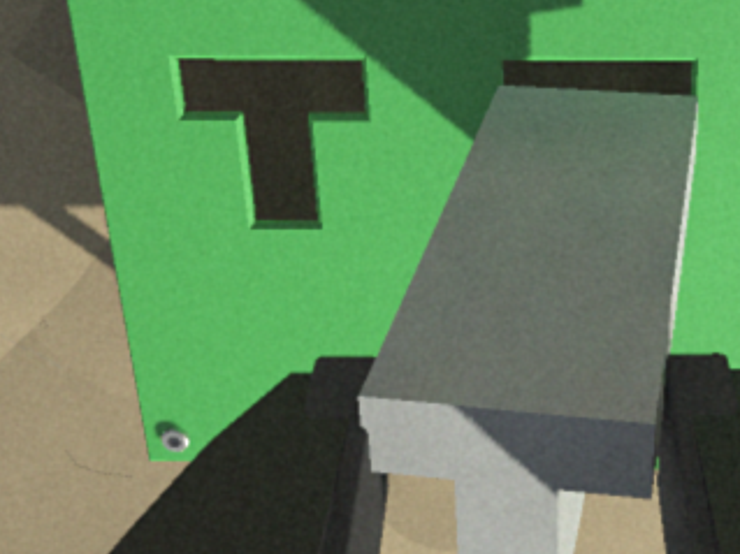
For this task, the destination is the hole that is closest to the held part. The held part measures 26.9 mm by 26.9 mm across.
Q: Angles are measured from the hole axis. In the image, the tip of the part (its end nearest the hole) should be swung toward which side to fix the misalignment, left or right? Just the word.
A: left
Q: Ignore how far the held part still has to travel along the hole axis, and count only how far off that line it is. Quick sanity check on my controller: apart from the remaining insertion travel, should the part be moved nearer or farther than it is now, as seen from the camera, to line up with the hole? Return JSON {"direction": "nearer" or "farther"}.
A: {"direction": "farther"}
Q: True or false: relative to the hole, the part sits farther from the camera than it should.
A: False
